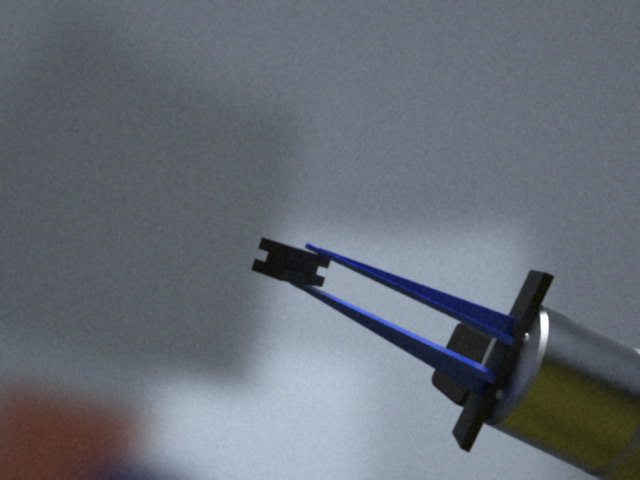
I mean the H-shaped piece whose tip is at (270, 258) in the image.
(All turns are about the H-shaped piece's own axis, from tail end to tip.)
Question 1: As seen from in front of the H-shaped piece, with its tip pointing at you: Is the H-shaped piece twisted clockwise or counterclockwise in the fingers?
counterclockwise
